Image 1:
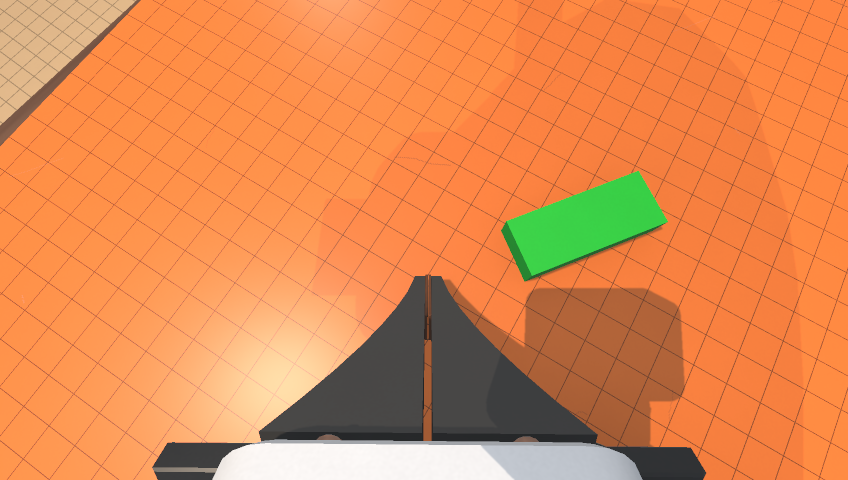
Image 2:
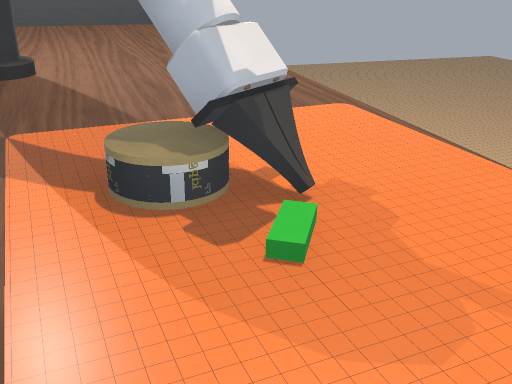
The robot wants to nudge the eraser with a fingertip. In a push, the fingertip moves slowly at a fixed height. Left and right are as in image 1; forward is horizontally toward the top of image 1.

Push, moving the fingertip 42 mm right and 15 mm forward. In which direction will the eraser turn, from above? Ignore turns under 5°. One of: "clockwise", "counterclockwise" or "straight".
straight

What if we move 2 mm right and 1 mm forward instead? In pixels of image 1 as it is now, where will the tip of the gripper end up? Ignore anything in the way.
(433, 284)
